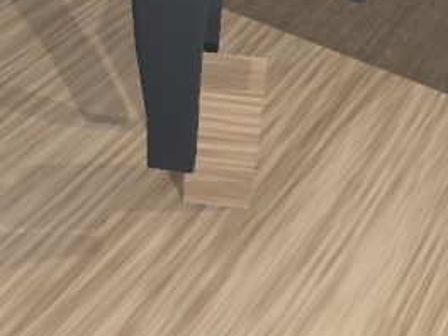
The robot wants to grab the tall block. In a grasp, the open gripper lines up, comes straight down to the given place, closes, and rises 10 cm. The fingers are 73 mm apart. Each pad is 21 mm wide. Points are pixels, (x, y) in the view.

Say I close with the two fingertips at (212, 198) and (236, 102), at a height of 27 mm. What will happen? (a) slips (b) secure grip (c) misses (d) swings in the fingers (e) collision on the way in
b
